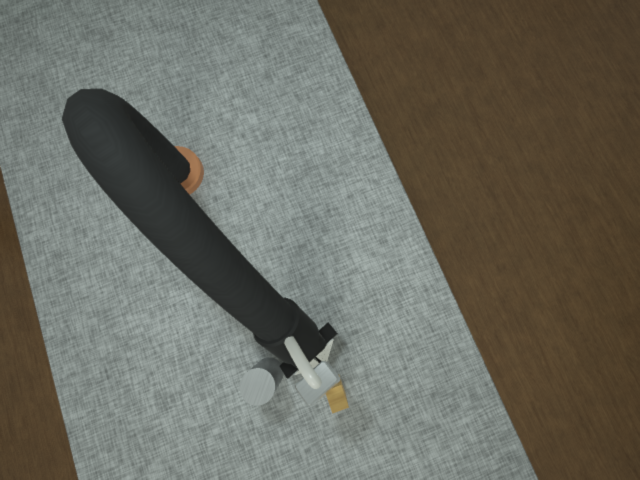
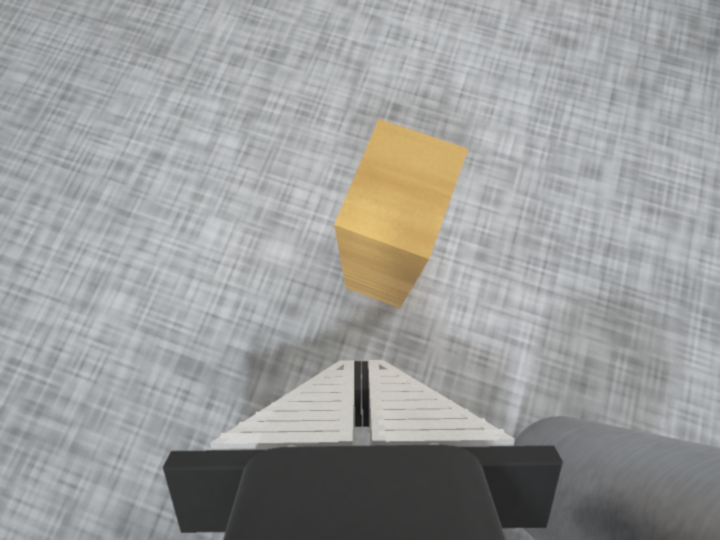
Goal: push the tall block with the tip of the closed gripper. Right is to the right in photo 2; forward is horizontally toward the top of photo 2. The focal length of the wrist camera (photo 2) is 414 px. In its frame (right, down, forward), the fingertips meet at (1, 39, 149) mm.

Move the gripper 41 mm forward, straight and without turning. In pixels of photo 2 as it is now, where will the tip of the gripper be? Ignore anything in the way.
(360, 269)

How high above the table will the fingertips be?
18 mm

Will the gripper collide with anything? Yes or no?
Yes

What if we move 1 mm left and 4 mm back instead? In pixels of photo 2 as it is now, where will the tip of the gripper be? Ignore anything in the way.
(359, 391)

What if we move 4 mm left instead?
(351, 378)

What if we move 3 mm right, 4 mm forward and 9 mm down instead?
(368, 367)

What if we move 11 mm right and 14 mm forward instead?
(392, 339)
